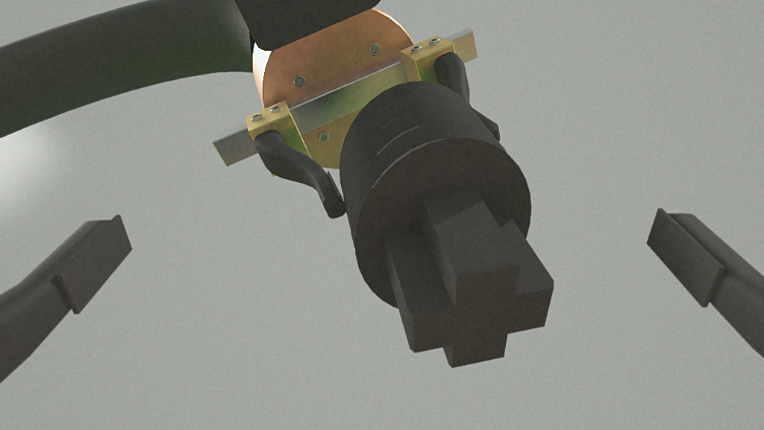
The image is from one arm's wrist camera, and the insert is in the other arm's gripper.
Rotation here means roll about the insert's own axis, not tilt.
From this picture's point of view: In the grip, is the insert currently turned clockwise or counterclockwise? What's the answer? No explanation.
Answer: Clockwise
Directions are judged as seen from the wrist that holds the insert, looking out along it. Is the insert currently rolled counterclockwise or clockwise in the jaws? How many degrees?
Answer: 13° counterclockwise
